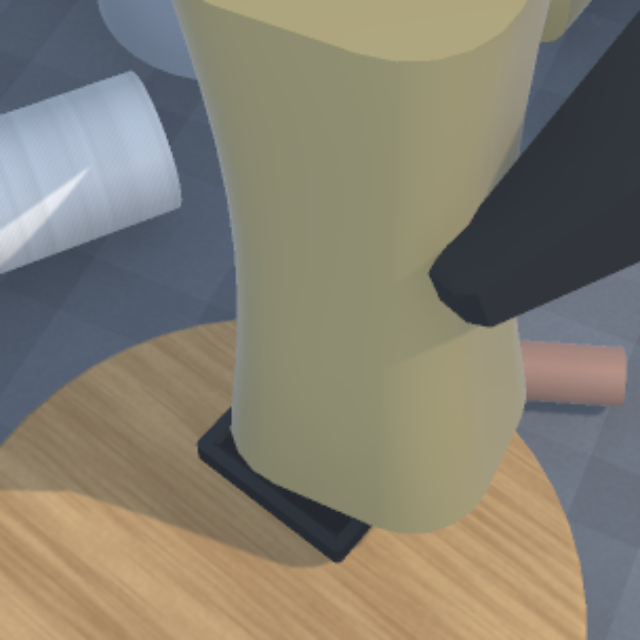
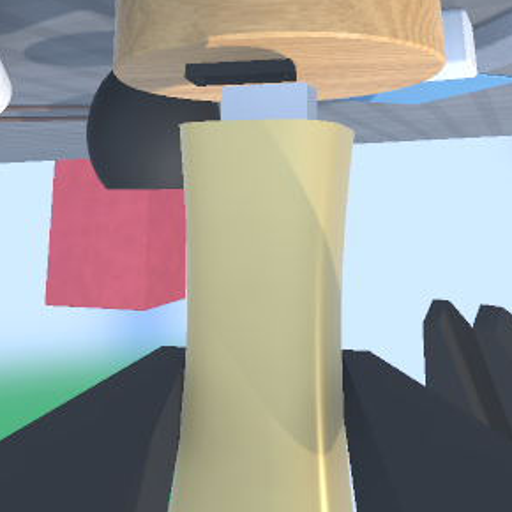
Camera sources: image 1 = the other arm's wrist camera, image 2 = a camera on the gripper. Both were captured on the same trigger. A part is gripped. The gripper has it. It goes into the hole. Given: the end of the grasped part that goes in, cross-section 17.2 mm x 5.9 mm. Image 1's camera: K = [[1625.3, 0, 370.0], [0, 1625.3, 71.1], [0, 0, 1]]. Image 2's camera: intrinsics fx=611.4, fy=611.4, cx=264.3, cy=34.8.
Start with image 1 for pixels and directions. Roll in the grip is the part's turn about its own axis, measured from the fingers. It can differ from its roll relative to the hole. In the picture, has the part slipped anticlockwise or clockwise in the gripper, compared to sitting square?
anticlockwise
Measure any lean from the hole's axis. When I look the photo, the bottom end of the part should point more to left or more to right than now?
left
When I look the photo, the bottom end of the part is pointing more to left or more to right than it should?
right
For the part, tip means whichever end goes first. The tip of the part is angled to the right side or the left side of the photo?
It is angled to the right side.
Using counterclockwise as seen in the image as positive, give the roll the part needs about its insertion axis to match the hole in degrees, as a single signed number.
-13.0
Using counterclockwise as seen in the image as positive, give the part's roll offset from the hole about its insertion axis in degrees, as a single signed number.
13.0
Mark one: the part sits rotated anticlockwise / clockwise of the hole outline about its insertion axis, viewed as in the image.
anticlockwise
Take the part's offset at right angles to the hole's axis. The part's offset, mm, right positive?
10.0 mm
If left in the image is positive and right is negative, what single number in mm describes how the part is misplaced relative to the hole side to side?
-10.0 mm
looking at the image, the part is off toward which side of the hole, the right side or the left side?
the right side
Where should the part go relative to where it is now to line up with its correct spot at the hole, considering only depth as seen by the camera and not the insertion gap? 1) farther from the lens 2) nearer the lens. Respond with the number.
2
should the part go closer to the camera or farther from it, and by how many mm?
closer to the camera, 1.6 mm
